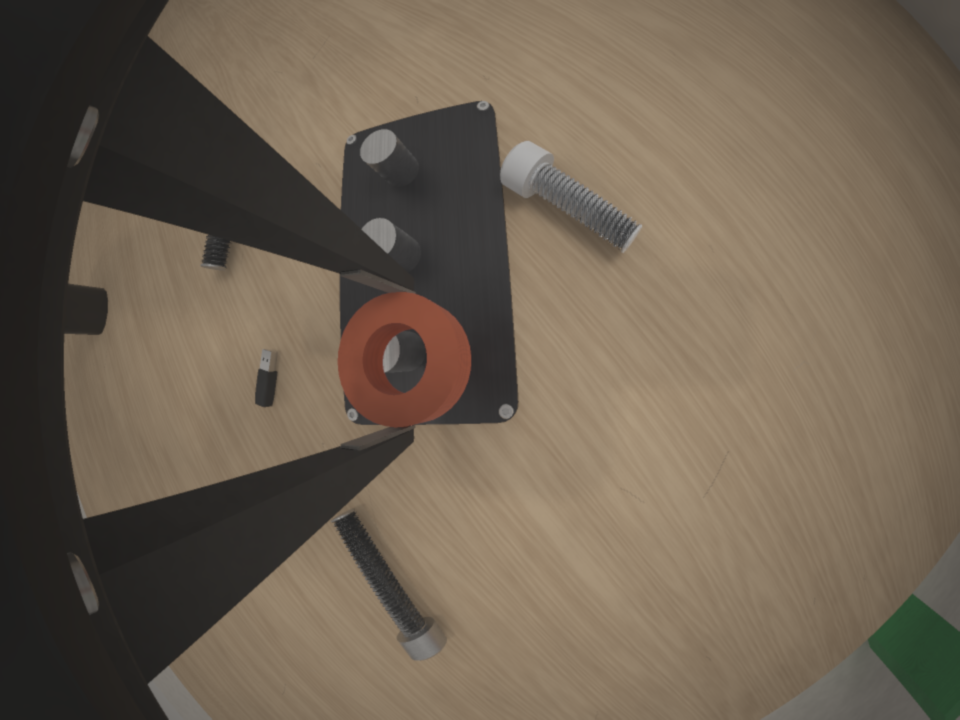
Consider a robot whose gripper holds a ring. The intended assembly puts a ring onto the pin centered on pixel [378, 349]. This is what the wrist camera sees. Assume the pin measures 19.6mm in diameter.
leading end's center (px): (411, 361)
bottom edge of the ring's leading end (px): (409, 422)
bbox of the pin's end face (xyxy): [359, 326, 399, 373]
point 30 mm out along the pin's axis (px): (338, 347)
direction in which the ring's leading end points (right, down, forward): [0.24, 0.06, 0.97]
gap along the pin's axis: 19 mm
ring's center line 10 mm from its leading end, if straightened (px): (399, 361)
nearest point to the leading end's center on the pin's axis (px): (354, 348)
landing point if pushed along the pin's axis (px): (431, 361)

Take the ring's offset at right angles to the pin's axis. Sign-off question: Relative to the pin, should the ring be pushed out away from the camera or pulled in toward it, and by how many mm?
Out away from the camera, 24 mm

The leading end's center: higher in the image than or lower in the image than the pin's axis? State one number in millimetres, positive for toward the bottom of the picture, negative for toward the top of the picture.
4

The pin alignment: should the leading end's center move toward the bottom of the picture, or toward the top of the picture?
up

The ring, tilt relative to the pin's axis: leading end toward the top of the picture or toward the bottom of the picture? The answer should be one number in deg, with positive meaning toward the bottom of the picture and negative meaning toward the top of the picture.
4

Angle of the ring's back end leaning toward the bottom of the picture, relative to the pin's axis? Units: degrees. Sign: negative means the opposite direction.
-4
